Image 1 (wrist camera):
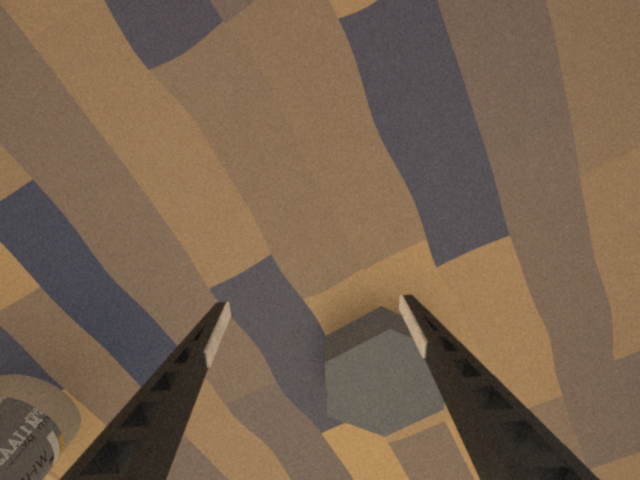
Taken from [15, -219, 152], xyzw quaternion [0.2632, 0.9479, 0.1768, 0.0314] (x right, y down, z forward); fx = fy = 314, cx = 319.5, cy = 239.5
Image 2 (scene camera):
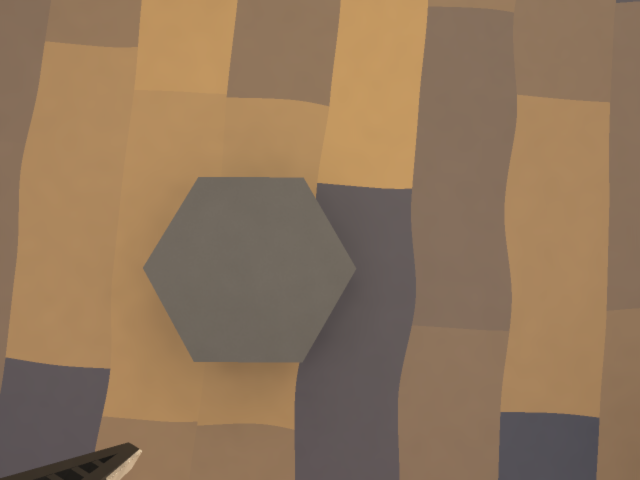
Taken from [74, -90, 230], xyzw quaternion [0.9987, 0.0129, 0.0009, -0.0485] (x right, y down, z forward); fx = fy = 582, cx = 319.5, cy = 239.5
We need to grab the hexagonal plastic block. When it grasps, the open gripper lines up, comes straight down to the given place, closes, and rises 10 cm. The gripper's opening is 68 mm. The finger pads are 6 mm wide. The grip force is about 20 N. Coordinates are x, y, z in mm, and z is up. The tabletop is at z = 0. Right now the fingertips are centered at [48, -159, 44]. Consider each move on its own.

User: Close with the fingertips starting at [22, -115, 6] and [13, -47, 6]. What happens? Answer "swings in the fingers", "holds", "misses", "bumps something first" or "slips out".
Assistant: slips out

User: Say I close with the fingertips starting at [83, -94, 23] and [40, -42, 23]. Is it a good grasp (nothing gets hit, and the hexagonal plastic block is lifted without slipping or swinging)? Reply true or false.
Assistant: false
